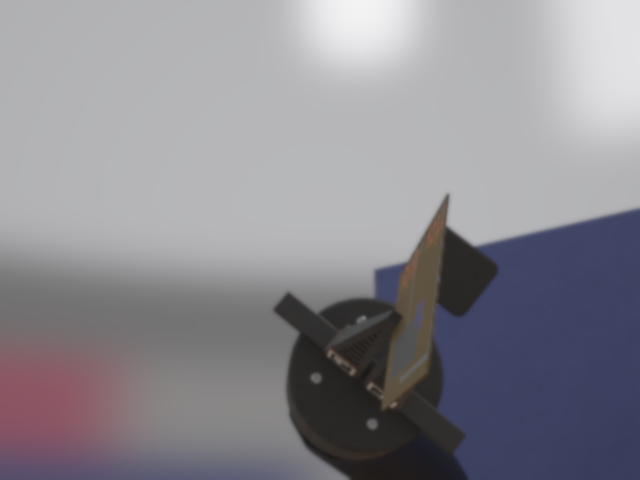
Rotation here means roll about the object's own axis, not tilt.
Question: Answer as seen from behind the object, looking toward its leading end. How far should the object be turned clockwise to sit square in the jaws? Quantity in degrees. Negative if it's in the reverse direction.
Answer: -29

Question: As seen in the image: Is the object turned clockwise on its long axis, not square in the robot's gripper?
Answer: no

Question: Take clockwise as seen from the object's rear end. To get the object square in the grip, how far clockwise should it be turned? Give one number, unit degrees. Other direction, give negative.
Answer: -29

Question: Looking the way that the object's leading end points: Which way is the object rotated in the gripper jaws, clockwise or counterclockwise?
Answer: clockwise
